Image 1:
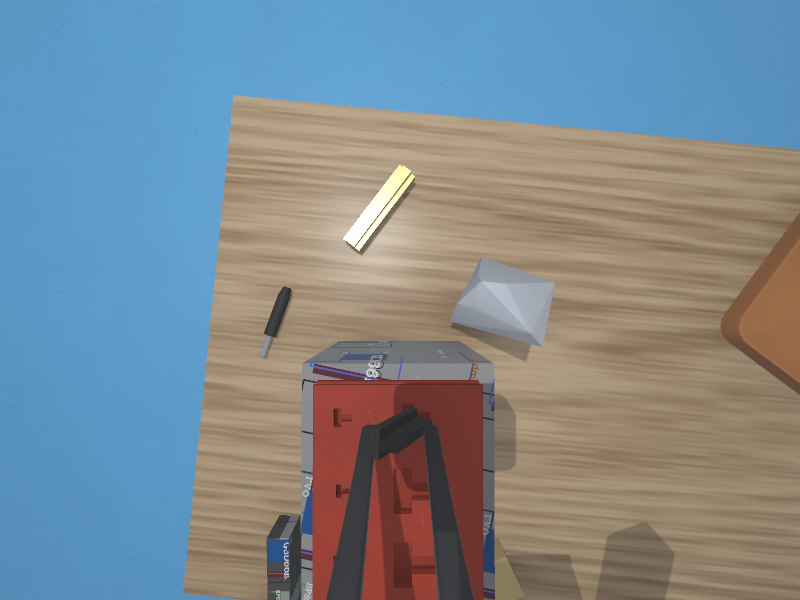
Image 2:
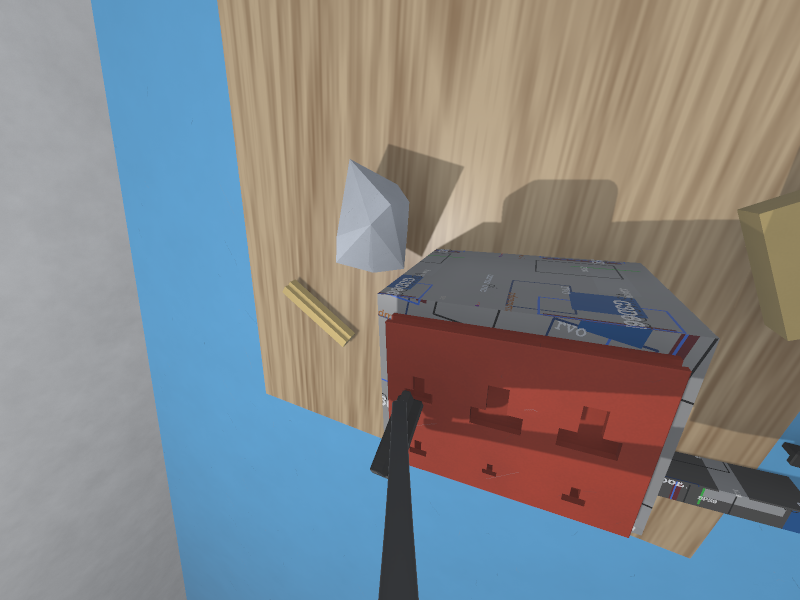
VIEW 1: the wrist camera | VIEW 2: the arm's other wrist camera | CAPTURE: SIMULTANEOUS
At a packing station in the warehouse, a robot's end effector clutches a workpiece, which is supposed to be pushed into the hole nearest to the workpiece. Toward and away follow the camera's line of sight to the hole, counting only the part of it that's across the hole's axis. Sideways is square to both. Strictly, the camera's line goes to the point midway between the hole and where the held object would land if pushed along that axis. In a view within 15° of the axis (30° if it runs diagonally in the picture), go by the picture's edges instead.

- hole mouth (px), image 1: (415, 418)
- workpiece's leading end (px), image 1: (421, 421)
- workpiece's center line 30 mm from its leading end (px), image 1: (383, 446)
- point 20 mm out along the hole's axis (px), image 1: (418, 436)
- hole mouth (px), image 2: (417, 390)
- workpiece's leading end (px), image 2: (409, 395)
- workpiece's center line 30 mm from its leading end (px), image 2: (381, 473)
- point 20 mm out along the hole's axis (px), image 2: (400, 421)
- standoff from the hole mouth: 7.1 mm
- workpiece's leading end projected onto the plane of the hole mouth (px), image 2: (415, 385)
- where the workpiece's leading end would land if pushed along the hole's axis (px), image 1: (420, 415)
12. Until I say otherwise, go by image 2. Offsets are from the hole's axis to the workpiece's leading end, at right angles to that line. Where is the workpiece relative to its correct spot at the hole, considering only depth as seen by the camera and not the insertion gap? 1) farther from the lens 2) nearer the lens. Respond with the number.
2
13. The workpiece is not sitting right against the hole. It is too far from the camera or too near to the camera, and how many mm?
Too near to the camera, by 1.4 mm.
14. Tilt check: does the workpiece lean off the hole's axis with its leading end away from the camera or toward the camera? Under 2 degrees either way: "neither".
toward
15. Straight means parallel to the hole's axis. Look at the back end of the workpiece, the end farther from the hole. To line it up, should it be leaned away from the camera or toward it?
Toward it
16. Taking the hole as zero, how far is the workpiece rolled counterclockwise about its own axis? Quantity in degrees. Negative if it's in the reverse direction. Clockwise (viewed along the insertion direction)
0
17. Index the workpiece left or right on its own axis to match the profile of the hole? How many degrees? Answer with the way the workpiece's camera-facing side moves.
0 degrees
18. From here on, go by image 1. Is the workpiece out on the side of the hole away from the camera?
No
